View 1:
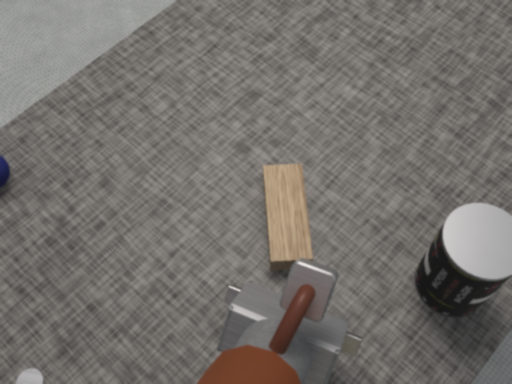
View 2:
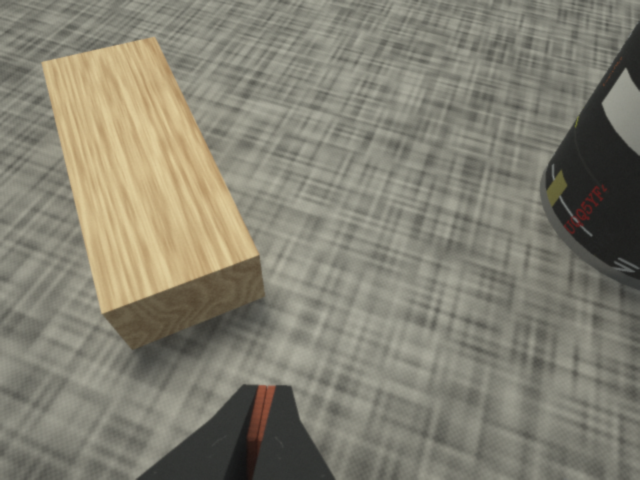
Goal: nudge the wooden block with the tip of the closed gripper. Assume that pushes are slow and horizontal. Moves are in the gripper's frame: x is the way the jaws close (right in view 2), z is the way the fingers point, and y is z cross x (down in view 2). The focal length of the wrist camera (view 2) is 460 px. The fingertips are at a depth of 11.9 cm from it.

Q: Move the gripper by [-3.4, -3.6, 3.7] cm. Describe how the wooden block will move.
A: It slides along with almost no turn.
